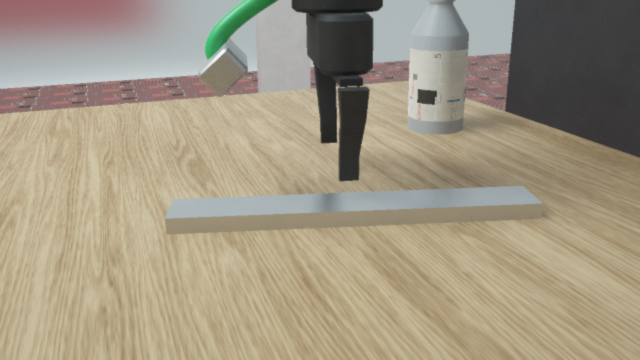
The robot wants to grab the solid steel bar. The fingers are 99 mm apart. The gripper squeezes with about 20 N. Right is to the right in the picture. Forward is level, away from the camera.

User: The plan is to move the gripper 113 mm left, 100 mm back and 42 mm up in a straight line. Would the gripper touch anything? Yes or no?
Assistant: No
